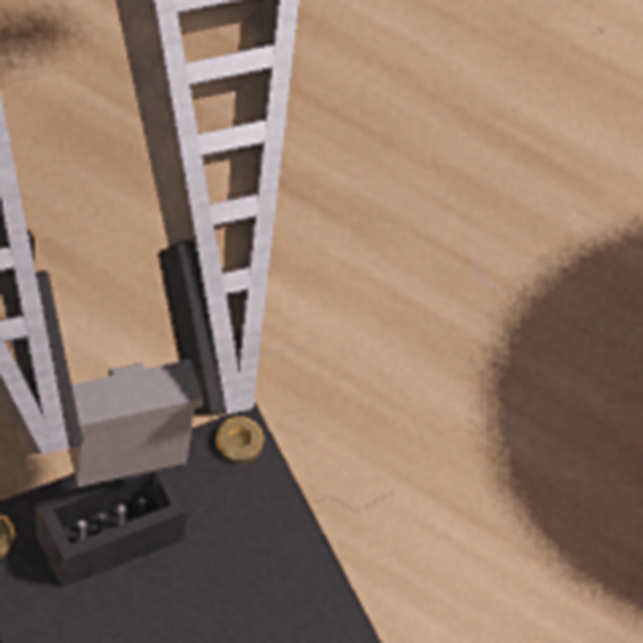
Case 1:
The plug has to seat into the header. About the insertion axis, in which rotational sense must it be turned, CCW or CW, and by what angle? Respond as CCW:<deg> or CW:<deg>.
CCW:9
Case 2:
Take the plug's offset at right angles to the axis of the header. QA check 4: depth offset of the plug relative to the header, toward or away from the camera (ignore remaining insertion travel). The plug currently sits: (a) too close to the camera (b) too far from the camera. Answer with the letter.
b
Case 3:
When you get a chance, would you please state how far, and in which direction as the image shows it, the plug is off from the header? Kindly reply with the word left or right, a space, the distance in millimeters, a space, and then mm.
right 1 mm
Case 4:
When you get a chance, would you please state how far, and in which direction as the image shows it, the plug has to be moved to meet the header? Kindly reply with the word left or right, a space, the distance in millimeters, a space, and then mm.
left 1 mm
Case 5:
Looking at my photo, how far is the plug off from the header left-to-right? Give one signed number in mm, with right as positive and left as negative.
+1 mm
